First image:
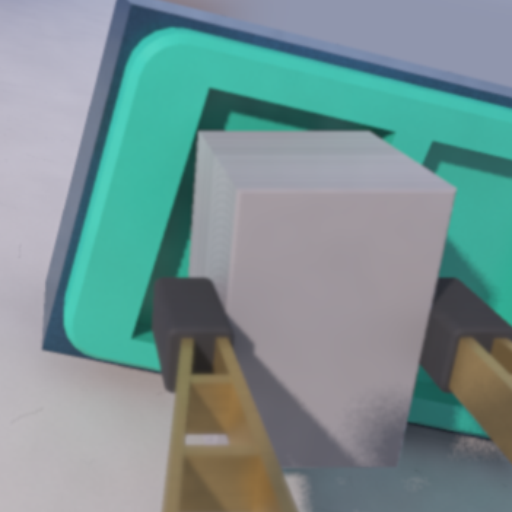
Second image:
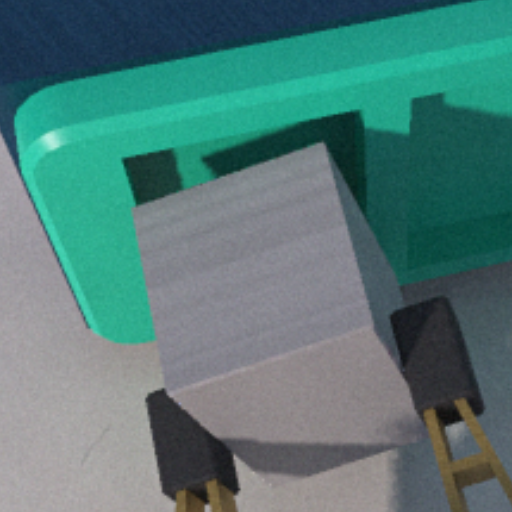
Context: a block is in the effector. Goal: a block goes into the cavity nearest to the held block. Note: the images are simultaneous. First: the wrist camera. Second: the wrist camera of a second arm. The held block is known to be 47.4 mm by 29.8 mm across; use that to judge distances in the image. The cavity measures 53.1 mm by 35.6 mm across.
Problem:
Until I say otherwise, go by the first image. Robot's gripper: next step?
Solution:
Turn the block 13 degrees clockwise, as seen from its rear end. Then push it straight in.

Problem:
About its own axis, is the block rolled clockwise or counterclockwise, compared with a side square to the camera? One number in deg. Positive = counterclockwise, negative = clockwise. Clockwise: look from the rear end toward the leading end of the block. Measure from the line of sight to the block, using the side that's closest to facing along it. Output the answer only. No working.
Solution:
-34

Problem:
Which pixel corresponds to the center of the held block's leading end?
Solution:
[269, 252]

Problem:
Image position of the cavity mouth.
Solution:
[255, 241]

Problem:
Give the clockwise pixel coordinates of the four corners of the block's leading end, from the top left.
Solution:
[198, 130], [367, 130], [331, 360], [182, 360]

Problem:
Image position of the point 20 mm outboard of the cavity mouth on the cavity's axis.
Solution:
[285, 290]

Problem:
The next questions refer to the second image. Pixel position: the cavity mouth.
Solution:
[259, 225]

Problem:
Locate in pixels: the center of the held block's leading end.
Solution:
[275, 243]

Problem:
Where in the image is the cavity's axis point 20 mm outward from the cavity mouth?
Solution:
[285, 334]

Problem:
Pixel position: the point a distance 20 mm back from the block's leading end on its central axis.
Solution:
[301, 353]

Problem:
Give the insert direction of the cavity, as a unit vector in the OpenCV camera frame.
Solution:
[-0.25, -0.85, 0.46]

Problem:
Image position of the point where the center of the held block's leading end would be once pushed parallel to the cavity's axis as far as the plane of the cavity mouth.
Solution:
[270, 224]

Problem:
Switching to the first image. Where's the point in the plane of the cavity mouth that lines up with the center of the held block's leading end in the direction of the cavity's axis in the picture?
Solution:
[264, 244]
